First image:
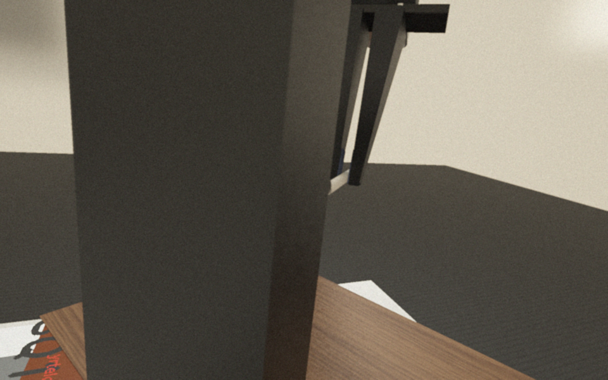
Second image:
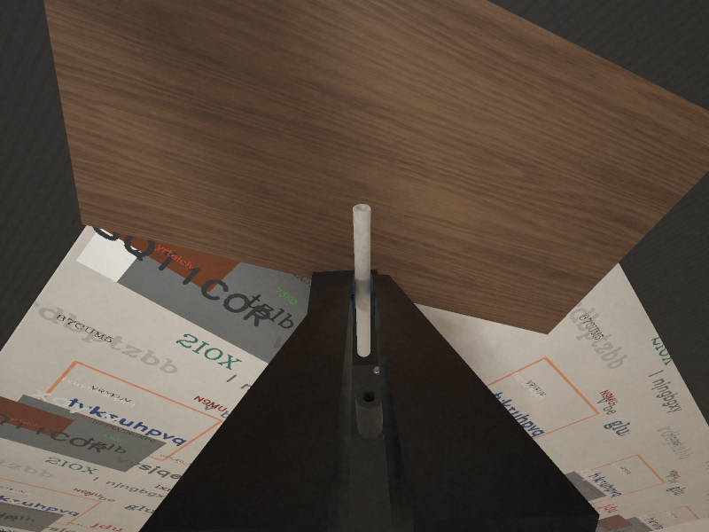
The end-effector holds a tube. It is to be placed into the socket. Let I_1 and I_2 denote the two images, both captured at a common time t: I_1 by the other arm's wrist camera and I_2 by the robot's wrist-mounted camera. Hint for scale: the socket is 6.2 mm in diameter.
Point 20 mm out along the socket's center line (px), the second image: (368, 371)
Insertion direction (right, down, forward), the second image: [0.02, 0.80, 0.60]
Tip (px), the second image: (363, 351)

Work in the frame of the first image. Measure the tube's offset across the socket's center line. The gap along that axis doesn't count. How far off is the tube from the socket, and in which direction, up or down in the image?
7.9 mm down
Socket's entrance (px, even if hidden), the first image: (316, 184)
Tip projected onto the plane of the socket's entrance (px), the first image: (311, 200)
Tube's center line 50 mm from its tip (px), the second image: (362, 265)

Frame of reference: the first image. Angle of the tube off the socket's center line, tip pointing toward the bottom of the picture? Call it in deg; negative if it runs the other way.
-1

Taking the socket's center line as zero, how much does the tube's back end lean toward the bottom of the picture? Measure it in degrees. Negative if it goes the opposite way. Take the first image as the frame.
1
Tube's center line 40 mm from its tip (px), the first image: (344, 177)
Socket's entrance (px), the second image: (369, 396)
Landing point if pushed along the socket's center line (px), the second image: (365, 382)

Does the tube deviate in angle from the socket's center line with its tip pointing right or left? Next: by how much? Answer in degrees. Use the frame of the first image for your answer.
Left, 1°
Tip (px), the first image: (325, 190)

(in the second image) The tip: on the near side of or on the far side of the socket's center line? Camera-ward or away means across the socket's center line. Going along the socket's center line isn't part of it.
Far side
